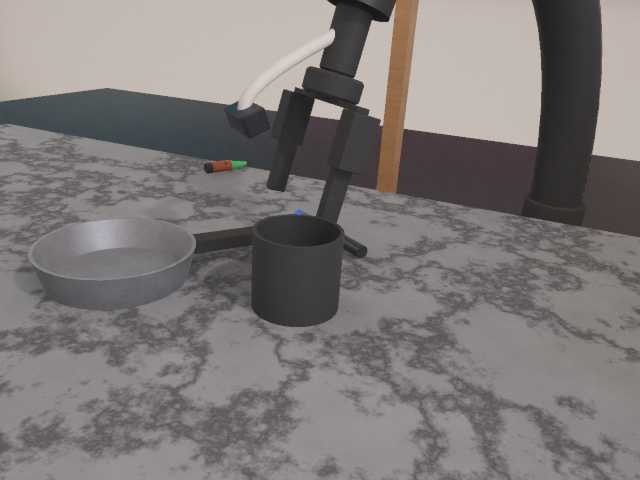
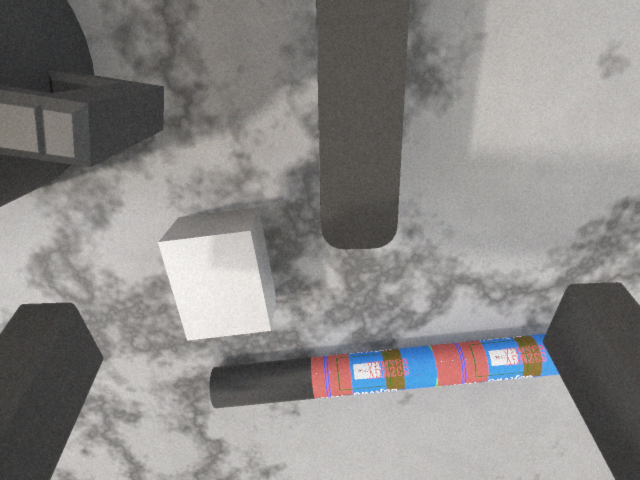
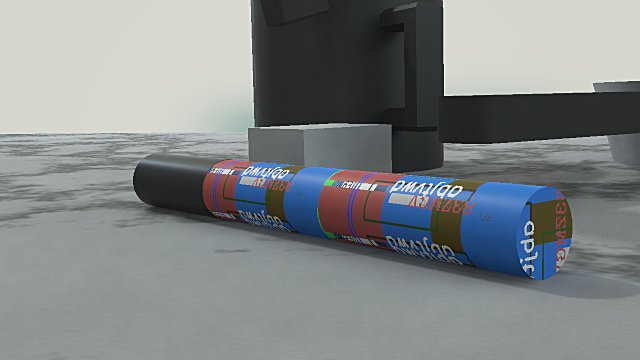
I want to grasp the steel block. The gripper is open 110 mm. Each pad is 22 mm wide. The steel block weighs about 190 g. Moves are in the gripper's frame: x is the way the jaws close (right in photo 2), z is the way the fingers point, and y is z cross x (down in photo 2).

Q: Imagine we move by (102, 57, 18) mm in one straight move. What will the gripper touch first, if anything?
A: Nothing
